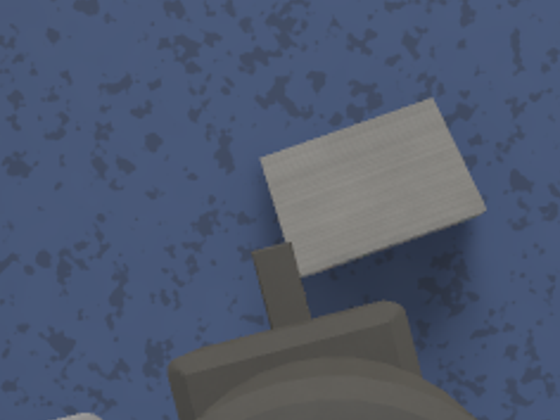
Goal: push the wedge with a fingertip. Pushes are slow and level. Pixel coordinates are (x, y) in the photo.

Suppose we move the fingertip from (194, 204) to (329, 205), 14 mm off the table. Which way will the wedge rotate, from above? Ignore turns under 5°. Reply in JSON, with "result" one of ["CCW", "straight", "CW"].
{"result": "straight"}
